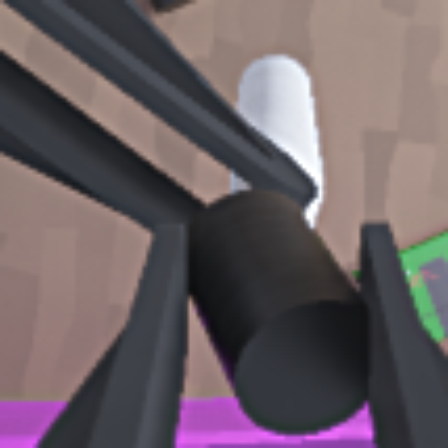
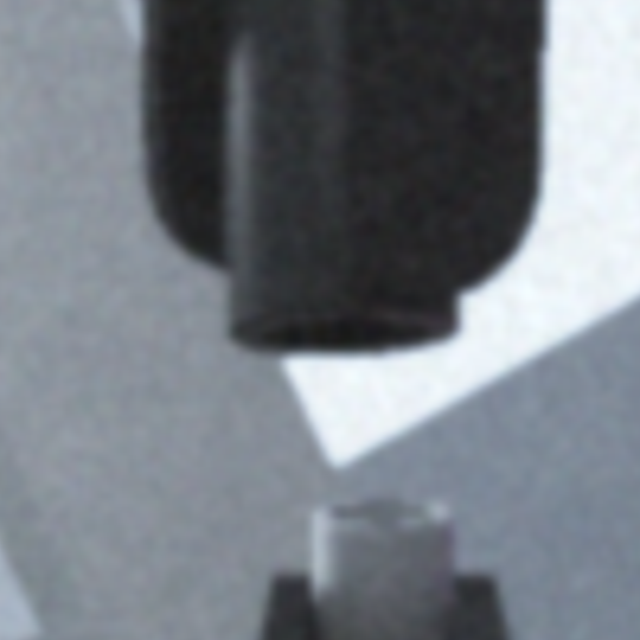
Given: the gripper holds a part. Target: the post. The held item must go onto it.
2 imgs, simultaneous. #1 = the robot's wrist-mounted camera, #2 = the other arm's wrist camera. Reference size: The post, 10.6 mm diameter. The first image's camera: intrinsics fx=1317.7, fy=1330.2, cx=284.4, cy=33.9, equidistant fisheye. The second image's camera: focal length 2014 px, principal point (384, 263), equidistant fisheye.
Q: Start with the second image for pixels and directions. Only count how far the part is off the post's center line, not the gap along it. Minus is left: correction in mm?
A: 2.8 mm
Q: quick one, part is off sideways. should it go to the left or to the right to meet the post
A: to the right
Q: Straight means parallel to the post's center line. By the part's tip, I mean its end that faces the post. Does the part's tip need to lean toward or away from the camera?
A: It needs to lean away from the camera.
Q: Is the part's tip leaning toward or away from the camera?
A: It's leaning toward the camera.
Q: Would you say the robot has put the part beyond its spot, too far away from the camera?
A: No
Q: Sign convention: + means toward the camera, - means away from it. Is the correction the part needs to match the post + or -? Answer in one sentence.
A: The correction is -.
